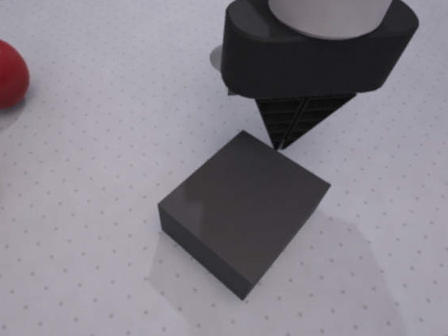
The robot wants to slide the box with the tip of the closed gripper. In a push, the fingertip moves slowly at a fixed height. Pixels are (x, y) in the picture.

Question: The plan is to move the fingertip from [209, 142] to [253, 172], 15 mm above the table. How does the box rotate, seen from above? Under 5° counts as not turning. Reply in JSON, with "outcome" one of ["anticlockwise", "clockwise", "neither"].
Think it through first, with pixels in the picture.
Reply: In the picture, it goes mostly right.
The center of mass is at [242, 208].
The push's line passes above the center of mass.
Pushing right, above the center of mass, turns it clockwise.
Answer: {"outcome": "clockwise"}
